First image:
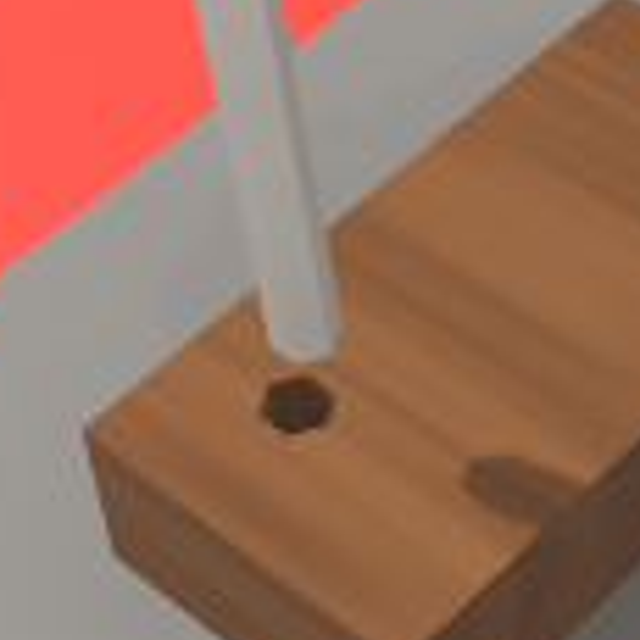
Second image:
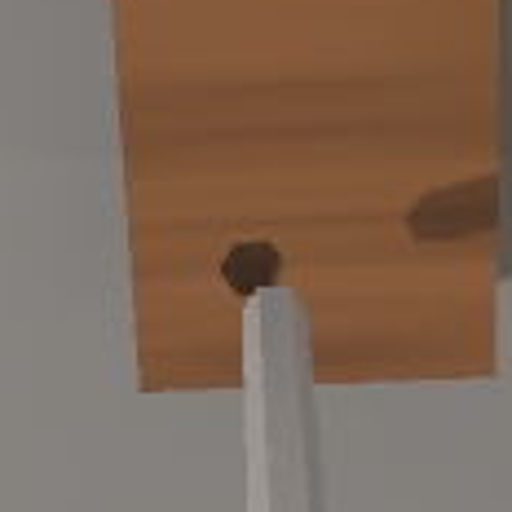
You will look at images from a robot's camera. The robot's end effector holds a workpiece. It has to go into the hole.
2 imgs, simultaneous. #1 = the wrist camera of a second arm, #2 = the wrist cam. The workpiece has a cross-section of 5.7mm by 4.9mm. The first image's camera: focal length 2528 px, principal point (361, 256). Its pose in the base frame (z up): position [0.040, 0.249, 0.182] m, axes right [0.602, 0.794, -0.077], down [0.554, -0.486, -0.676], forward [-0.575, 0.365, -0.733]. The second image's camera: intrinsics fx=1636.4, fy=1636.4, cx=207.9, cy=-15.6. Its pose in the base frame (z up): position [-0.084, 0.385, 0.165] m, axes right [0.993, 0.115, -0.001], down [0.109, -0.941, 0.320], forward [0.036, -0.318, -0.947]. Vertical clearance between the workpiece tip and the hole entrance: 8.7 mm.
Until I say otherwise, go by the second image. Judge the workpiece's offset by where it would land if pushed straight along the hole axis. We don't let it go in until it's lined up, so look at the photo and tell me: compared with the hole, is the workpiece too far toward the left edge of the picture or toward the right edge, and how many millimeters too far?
Toward the right edge, 1.6 mm
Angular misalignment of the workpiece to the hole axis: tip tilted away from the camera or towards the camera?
towards
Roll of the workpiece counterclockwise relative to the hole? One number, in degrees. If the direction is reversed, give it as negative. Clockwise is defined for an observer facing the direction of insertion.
-2.9
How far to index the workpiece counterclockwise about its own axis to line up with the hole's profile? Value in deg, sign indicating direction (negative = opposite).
2.9
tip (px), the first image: (307, 338)
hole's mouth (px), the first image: (297, 405)
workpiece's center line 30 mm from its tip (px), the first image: (250, 60)
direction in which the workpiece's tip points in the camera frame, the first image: [0.11, 0.65, 0.75]
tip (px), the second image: (273, 309)
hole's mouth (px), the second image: (253, 268)
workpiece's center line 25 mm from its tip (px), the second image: (285, 494)
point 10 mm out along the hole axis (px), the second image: (256, 324)
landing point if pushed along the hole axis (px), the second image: (270, 262)
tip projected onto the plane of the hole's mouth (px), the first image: (317, 410)
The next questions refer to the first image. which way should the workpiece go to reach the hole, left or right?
left
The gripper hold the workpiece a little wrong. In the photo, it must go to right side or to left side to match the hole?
Left side
